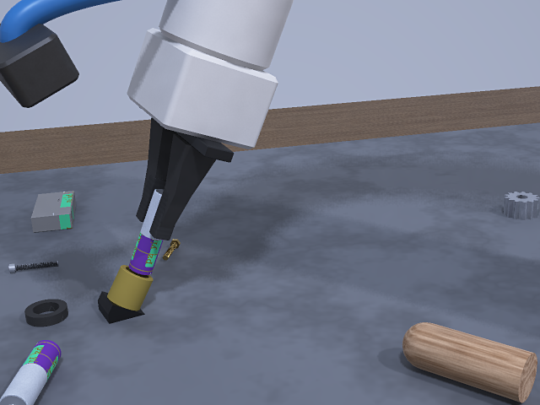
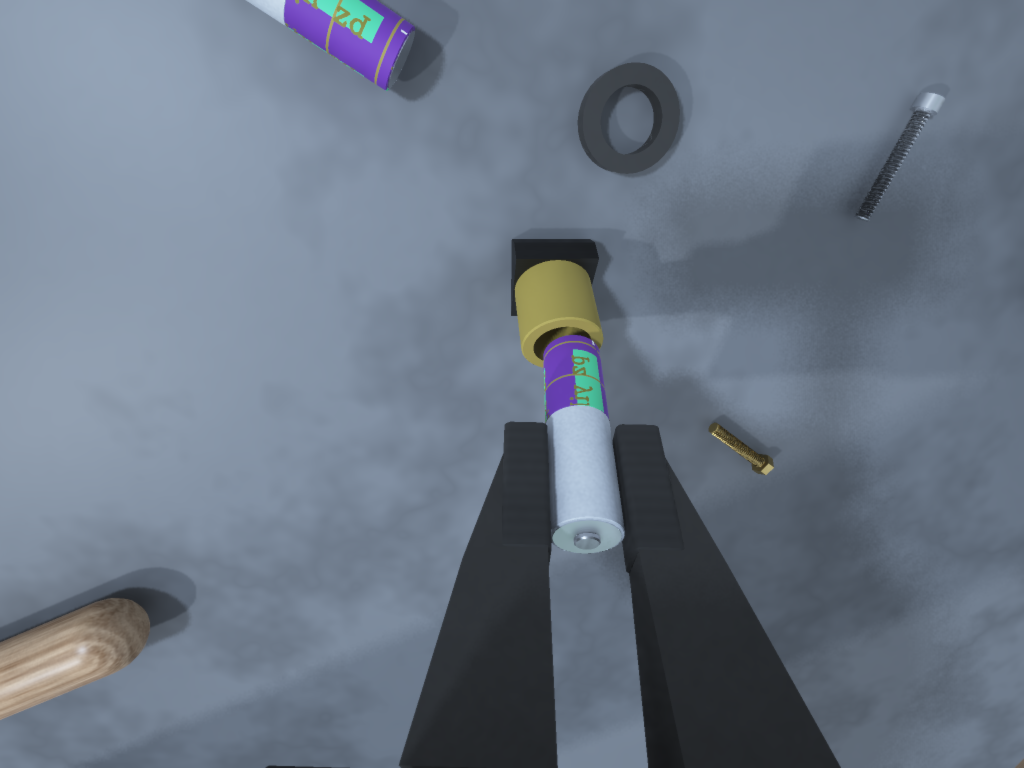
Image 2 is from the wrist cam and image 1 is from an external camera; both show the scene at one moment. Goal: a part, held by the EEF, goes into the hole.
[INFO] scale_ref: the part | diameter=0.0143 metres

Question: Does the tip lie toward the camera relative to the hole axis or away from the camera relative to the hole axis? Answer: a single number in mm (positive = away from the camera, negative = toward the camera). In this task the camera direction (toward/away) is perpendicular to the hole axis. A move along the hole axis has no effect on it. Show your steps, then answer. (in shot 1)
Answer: Shot 1: tip at (140, 270), hole at (137, 272)
Shot 2: tip at (571, 355), hole at (562, 345)
Let g be the gap along the axis, d the offset away from shot 1's camera, and s the offset to the right in shot 1
s ≈ 0.9 mm
In shot 1 it looks 2.0 mm out along the axis: 0.98 g + 0.21 d = 2.0
In shot 2 it looks 1.8 mm across the axis (right is positive): 0.76 d - 0.65 s = 1.8
Solving: g = 1.4 mm, d = 3.1 mm
Answer: 3.1
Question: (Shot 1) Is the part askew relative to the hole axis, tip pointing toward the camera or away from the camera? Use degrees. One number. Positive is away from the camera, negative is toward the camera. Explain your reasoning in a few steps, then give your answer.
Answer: If it were straight, the part would be seen about 78° from end-on
It's seen about 69° from end-on
Its rear end leans 78 - 69 = 9° toward the camera, so its tip points away from the camera
Answer: 9
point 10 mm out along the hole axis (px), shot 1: (144, 257)
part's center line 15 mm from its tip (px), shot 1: (147, 247)
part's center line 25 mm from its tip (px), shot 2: (577, 432)
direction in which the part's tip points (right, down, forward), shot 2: [0.02, -0.72, 0.69]
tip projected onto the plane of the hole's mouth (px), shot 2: (570, 350)
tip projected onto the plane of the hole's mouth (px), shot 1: (139, 272)
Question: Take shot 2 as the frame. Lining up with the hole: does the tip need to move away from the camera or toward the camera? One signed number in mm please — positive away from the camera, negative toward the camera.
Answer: -2.7
